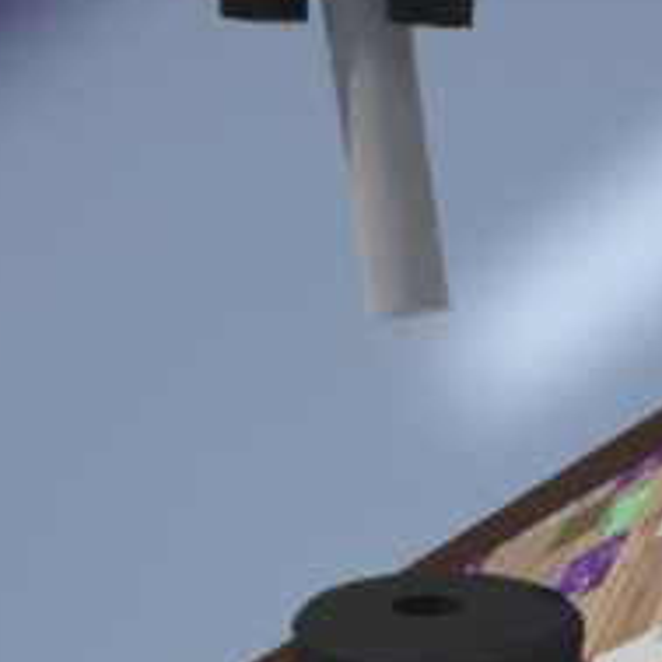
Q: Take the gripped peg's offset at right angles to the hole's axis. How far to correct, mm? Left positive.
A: -1 mm
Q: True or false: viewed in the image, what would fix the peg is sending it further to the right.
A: True
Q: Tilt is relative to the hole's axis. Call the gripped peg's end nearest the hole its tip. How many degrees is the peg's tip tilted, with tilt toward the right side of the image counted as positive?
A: 8°
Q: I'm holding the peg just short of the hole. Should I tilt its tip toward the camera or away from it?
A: Away from the camera.
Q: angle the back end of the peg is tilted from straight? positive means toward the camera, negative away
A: -7°
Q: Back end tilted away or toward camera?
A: away
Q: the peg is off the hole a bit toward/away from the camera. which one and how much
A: away, 6 mm
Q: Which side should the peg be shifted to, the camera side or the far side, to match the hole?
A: The camera side, 6 mm.
